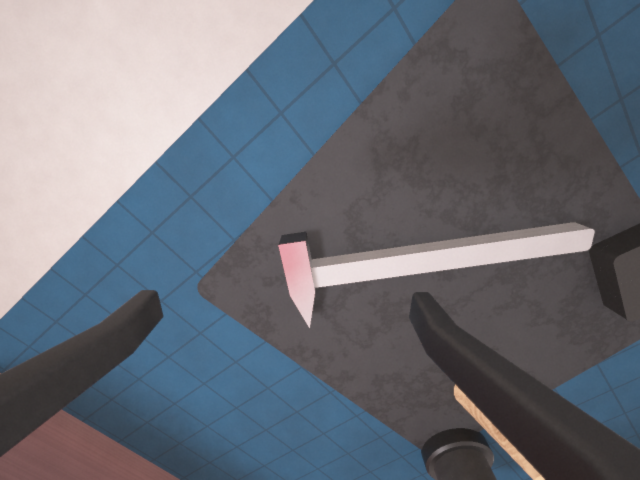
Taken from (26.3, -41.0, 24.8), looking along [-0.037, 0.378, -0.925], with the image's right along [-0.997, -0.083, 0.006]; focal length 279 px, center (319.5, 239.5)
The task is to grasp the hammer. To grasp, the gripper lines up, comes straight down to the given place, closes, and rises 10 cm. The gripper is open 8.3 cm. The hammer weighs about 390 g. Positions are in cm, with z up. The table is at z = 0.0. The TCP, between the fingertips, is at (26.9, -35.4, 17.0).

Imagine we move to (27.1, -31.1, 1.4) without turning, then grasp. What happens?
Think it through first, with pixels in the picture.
Open fingertips: (255, 241) and (346, 242)
Their height above the table: 1.4 cm
Way in: clear.
The fingers overlap it by 1.0 cm from their tips.
Width at the pads: 2.4 cm
Once gripped, the pads press on it head-on.
Weight: about 390 g
Center of mass: (322, 270), 4.1 cm horizontally from the middle of where it's gripped
The pads can hold that.
Answer: It's held firmly, and lifts cleanly.

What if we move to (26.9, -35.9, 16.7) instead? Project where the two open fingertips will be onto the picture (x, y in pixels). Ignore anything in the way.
(164, 284) and (410, 286)

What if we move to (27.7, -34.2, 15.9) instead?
(159, 312) and (375, 313)

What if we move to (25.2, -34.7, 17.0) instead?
(212, 323) and (454, 324)

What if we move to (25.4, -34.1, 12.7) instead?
(240, 275) and (408, 277)

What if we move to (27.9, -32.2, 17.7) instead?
(133, 390) and (370, 391)

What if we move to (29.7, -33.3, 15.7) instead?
(113, 324) and (321, 325)

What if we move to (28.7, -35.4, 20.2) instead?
(3, 384) and (375, 386)

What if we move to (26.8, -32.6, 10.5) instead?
(227, 277) and (368, 278)
